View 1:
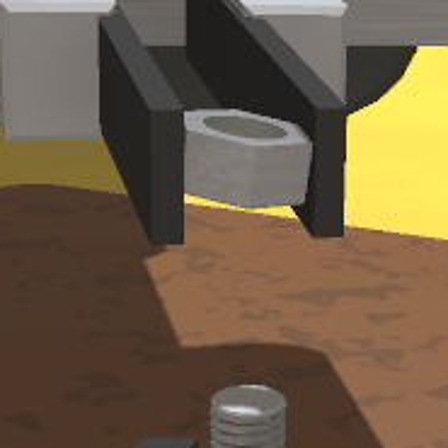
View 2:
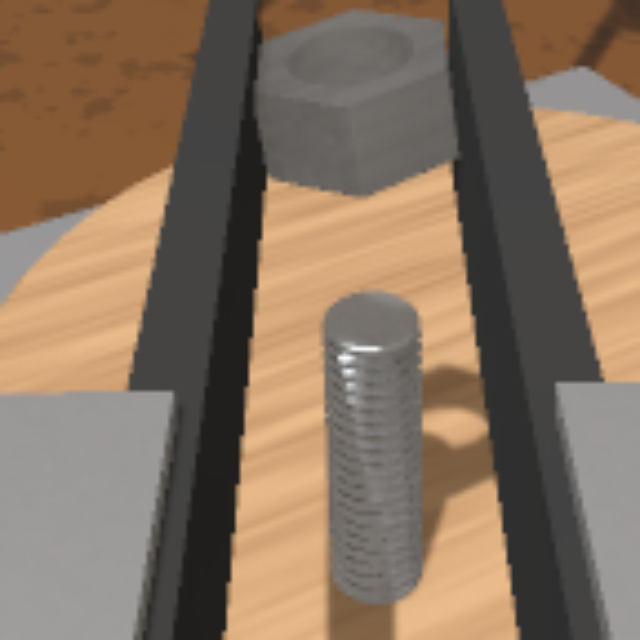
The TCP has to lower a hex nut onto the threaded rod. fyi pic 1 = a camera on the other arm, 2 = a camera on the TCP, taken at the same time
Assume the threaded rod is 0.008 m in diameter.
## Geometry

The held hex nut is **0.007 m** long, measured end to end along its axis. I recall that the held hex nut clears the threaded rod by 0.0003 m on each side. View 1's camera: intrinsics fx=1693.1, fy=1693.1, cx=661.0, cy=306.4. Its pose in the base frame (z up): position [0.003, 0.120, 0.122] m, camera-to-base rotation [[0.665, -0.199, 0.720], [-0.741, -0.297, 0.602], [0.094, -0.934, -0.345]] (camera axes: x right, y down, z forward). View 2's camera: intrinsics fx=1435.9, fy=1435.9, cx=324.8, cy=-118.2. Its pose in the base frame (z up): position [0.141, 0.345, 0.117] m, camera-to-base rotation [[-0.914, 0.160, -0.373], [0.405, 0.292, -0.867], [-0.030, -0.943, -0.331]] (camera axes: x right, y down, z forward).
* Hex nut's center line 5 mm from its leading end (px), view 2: x=354, y=78
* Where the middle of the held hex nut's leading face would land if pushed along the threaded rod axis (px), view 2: x=370, y=389

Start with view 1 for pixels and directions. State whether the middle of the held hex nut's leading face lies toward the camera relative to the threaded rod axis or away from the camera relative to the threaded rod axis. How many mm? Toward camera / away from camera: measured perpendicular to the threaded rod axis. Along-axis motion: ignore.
8 mm away

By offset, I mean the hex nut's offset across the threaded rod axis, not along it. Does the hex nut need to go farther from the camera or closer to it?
Closer to the camera, by 8 mm.
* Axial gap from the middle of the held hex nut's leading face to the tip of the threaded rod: 21 mm

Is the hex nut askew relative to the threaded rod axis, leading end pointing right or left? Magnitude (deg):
7 degrees left

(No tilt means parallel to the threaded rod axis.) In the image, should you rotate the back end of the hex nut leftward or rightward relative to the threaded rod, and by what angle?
Leftward, 7°
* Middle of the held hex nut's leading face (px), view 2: x=364, y=143
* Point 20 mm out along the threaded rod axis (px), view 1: x=250, y=218
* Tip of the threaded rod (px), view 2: x=371, y=318
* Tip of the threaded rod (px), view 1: x=248, y=398
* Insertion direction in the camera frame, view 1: [-0.09, 0.93, 0.35]
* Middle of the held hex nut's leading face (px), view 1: x=237, y=189
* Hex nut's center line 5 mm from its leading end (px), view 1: x=243, y=143
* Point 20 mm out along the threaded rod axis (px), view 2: x=366, y=92
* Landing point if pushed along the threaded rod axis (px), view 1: x=235, y=367
